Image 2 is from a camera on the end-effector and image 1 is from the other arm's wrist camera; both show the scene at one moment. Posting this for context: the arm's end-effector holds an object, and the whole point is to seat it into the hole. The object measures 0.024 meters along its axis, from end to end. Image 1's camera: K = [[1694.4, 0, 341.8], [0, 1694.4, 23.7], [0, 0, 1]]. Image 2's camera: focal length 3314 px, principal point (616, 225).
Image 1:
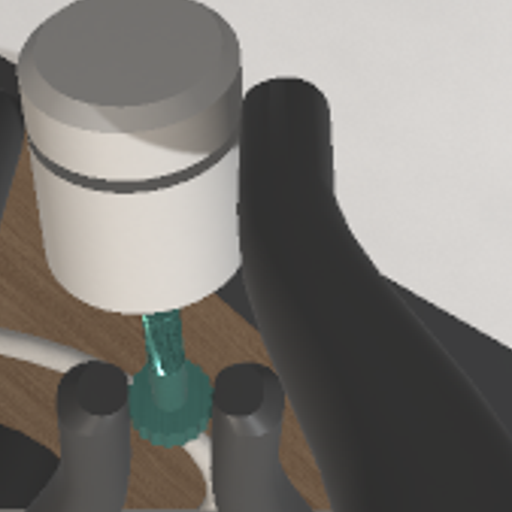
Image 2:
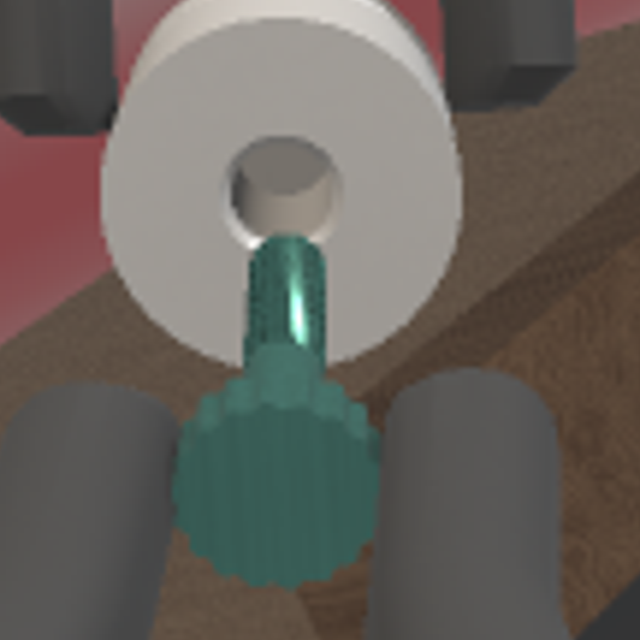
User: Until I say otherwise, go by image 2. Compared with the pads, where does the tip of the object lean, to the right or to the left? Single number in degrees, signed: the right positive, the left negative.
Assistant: -3
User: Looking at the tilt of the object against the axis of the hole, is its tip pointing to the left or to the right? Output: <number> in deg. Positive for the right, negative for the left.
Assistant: 1
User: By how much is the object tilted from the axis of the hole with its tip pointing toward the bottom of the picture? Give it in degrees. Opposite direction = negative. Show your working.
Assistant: Tip at (287, 266)
20 mm back along its center line: (280, 455)
If it were straight, that would be at (282, 360)
The difference has a component of 98.1 px toward the bottom of the picture
At about 21.27 px/mm, that's 98.1 / 21.27 = 4.6 mm
Its tail end leans asin(4.6 / 20) = 13° that way, so its tip points toward the top of the picture
=> -13
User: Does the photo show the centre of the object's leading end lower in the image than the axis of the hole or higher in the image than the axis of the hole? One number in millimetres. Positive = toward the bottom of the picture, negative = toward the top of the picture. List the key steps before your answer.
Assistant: Tip at (287, 266), hole at (281, 196)
Gap along the axis ≈ 11.3 mm
Pushed straight in, it lands at (289, 221)
Its miss has a component of 25.2 px toward the bottom of the picture
Scale that way ≈ 18.0 px/mm
Offset = 25.2 / 18.0 = 1.4 mm
=> 1.4
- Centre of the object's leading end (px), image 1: (159, 305)
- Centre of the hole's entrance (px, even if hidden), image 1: (147, 236)
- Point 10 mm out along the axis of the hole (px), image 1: (155, 306)
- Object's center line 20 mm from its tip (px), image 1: (169, 392)
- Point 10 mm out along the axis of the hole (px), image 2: (279, 234)
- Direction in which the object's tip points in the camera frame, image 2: [-0.07, -0.42, 0.90]
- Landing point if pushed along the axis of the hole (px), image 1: (151, 226)
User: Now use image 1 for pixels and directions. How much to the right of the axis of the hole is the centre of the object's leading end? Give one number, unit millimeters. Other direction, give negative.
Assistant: 0.5
